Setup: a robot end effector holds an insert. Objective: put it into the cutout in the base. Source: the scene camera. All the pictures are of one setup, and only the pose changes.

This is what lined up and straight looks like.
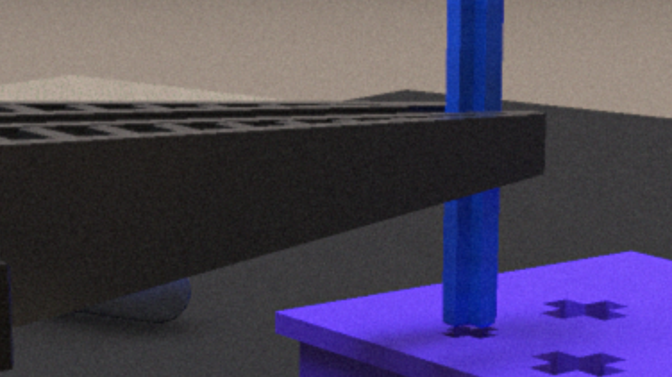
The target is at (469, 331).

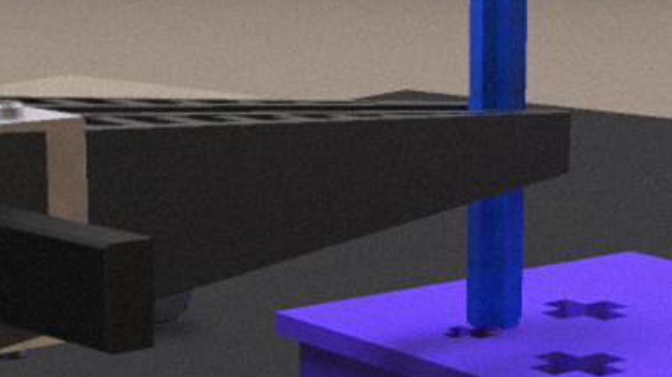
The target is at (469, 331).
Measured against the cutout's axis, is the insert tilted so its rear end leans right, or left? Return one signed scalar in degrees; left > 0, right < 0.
1

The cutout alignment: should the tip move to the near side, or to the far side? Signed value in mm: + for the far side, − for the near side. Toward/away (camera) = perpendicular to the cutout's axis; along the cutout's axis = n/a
-0.7

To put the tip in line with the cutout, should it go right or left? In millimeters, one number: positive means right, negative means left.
-3.7

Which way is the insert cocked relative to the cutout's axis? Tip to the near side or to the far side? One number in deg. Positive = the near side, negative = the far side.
-2

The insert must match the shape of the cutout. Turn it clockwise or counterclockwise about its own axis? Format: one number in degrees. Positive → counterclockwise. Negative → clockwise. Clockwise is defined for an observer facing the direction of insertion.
2

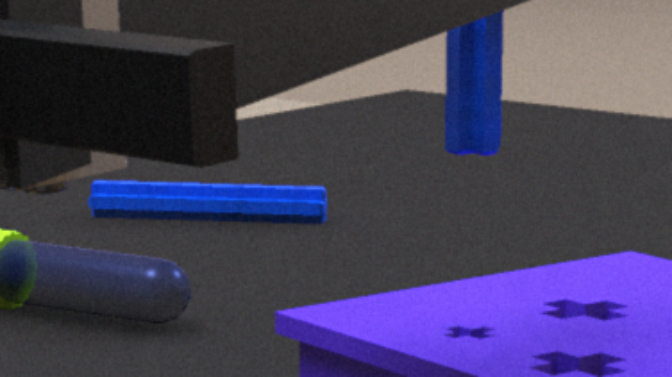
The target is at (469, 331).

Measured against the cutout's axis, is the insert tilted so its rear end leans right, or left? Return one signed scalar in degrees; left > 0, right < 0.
0

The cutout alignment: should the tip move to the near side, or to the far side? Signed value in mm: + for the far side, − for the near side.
0.0

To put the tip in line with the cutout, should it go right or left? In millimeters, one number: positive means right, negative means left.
0.0

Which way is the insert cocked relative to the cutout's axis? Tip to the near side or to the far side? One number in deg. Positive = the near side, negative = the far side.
0

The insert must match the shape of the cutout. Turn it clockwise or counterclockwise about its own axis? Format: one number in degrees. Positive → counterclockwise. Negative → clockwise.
0

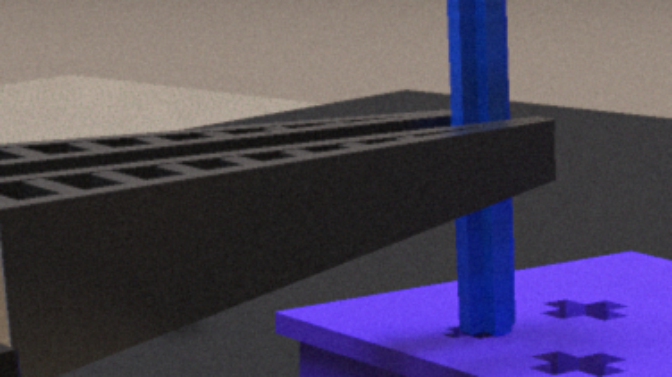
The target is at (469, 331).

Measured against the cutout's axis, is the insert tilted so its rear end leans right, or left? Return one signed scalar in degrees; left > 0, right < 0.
3

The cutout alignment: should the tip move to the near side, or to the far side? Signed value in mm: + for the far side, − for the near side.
1.1

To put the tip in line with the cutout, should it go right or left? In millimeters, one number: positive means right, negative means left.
-2.8

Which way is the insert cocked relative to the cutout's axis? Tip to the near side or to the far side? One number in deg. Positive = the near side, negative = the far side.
-5

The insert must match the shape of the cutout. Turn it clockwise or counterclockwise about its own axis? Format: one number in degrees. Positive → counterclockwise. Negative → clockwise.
6

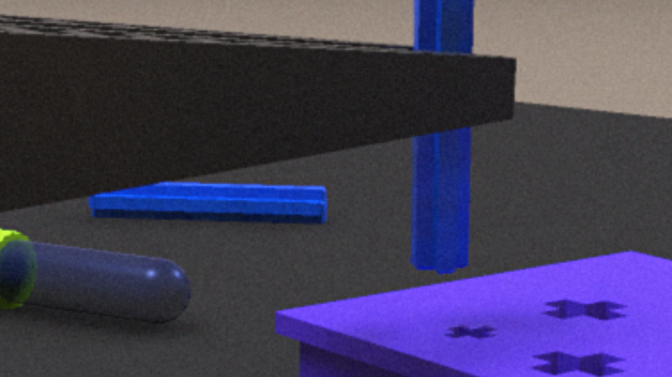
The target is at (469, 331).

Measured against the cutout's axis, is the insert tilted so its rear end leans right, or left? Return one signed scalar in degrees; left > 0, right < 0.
0

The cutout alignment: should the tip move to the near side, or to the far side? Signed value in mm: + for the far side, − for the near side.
-5.2

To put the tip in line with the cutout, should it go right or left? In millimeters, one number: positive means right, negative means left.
4.7

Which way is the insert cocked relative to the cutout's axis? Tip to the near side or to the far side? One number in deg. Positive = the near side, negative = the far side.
-4

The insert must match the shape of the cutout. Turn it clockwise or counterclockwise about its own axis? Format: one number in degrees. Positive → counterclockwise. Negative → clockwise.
25

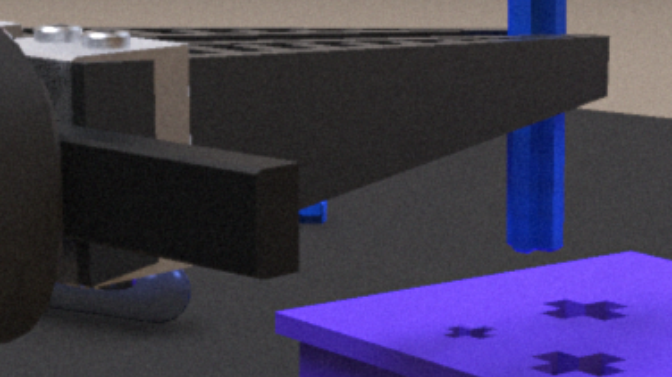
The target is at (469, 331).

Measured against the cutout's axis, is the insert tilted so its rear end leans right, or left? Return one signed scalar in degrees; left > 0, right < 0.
1

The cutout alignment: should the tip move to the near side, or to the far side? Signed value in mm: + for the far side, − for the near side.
-7.0

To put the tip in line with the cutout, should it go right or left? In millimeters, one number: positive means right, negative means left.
-9.6

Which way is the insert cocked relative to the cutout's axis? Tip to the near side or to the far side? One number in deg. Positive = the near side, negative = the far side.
-2

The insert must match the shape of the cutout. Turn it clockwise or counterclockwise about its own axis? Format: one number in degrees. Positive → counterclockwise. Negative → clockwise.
-16

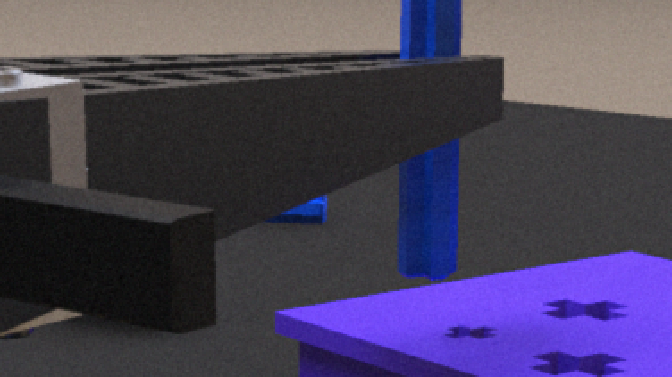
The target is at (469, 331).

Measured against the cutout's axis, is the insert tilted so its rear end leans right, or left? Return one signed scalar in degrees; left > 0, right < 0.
0

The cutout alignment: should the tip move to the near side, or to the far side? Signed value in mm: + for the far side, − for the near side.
4.7

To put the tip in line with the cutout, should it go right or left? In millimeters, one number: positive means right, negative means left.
6.4

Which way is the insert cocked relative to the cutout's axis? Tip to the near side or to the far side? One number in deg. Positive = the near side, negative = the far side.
0

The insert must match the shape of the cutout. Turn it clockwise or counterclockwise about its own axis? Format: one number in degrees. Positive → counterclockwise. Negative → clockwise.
13

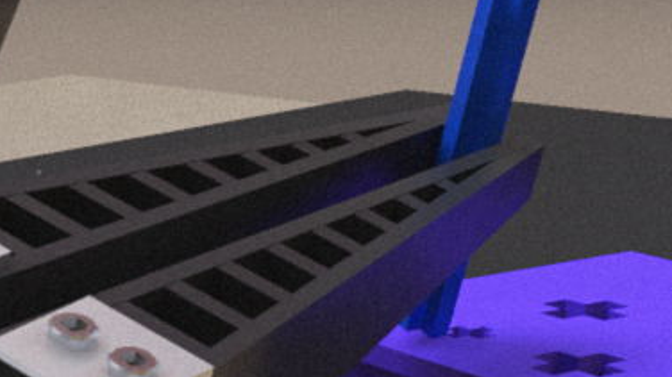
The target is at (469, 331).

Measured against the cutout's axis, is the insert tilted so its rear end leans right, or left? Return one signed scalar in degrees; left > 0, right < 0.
-13

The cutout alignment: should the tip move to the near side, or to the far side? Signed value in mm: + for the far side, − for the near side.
5.2

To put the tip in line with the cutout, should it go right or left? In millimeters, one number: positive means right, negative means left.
7.1

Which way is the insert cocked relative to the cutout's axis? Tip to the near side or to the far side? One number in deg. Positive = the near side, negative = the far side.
-16

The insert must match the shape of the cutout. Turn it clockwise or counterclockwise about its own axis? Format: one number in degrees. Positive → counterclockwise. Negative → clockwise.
3
